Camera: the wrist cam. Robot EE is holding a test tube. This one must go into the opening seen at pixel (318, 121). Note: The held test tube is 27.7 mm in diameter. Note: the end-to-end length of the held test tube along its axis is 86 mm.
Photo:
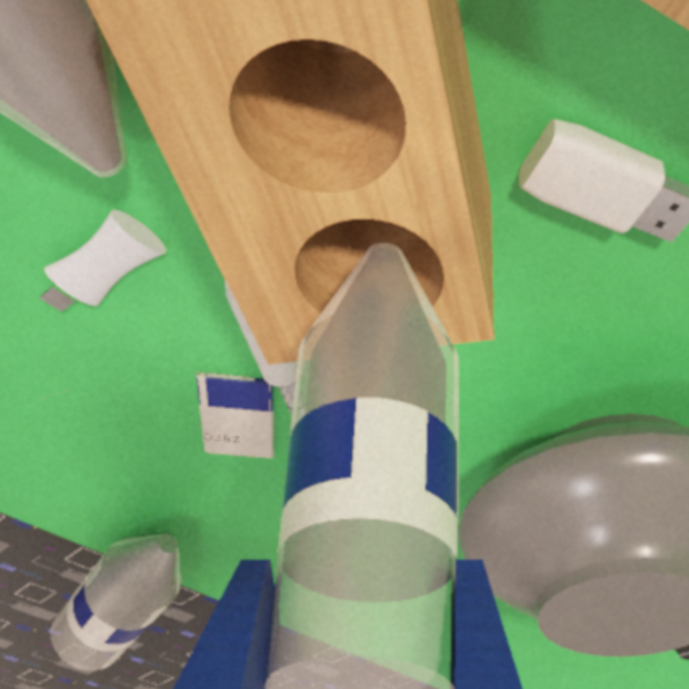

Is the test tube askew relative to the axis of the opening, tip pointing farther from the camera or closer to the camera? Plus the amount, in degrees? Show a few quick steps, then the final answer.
Tip at (384, 256)
50 mm back along its center line: (372, 485)
If it were straight, that would be at (373, 481)
The difference has a component of 4.5 px farther from the camera
At about 3.47 px/mm, that's 4.5 / 3.47 = 1.3 mm
Its back end leans asin(1.3 / 50) = 1° that way, so its tip points closer to the camera
=> 1 degree closer
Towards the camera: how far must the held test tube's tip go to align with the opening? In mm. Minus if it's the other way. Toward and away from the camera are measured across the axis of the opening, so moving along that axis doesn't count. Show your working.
Tip at (384, 256), opening at (318, 121)
Gap along the axis ≈ 0.2 mm
Pushed straight in, it lands at (384, 255)
Its miss has a component of 124.8 px farther from the camera
Scale that way ≈ 4.65 px/mm
Offset = 124.8 / 4.65 = 26.8 mm
=> +26.8
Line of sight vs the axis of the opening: 38 degrees
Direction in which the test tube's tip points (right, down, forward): [0.01, -0.89, 0.46]
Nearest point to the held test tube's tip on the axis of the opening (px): (318, 122)
